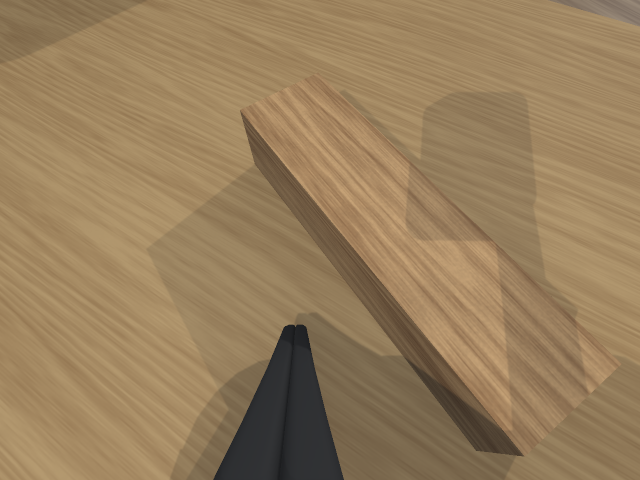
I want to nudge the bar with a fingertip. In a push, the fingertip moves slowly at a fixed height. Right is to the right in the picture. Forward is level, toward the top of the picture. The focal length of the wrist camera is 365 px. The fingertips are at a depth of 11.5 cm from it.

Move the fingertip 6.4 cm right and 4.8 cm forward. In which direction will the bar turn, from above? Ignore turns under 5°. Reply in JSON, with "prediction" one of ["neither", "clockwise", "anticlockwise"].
{"prediction": "anticlockwise"}
